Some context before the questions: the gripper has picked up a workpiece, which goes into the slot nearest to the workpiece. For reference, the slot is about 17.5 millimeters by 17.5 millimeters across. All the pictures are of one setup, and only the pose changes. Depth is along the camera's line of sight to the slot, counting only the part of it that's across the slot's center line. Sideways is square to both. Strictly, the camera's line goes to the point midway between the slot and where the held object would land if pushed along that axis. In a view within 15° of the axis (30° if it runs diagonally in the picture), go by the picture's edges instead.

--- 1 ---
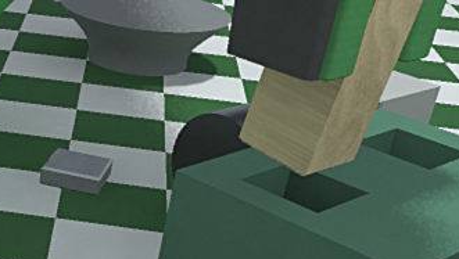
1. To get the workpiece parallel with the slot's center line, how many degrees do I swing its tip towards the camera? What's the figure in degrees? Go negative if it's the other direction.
3
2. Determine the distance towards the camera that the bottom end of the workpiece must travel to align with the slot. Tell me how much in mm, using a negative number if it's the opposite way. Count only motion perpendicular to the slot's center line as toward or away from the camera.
-2.8
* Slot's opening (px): (304, 186)
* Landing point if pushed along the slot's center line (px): (285, 187)

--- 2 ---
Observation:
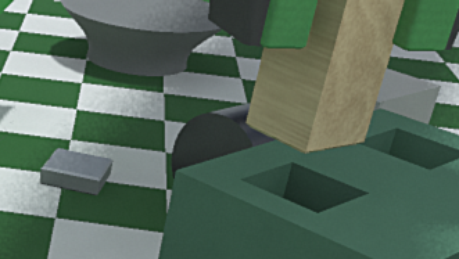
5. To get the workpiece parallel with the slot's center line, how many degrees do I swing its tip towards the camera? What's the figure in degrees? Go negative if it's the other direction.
0
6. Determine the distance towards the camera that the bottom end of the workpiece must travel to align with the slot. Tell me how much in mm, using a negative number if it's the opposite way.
1.8
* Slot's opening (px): (304, 186)
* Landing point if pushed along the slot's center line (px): (291, 180)

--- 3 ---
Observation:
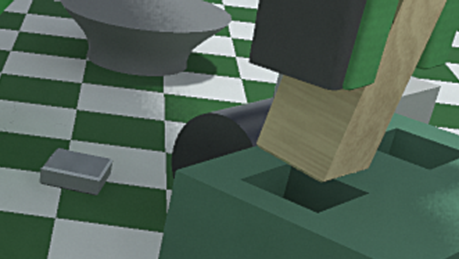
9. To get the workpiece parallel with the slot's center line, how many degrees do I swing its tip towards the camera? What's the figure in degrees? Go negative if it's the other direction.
1
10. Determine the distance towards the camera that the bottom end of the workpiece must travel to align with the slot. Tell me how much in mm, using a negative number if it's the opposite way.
-0.2
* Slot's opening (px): (304, 186)
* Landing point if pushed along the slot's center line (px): (303, 186)
